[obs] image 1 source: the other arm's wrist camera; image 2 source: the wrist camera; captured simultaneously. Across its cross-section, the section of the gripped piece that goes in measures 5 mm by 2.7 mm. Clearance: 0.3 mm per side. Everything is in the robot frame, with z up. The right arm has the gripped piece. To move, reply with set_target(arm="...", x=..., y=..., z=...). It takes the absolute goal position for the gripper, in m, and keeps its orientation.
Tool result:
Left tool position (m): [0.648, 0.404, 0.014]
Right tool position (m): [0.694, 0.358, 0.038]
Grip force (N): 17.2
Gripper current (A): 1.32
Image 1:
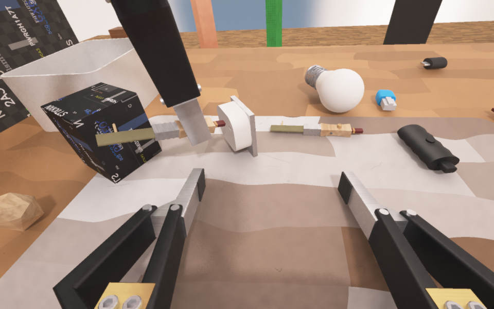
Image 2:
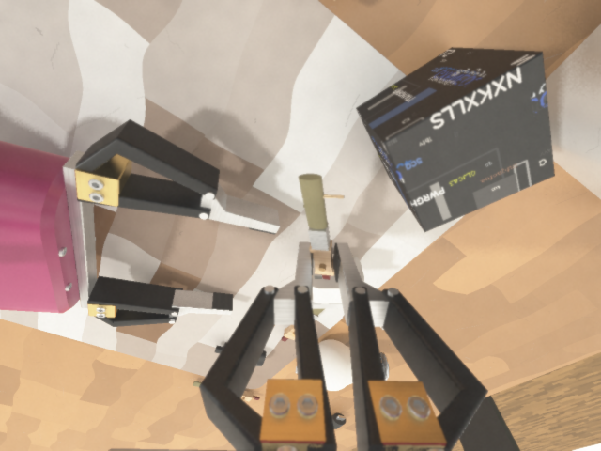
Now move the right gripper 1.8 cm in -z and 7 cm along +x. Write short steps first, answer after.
Now at [0.694, 0.358, 0.038]
Move by [0.070, 0.000, -0.018]
x: 0.694 + 0.070 = 0.764
y: 0.358 + 0.000 = 0.358
z: 0.038 - 0.018 = 0.020
=> set_target(arm="right", x=0.764, y=0.358, z=0.020)
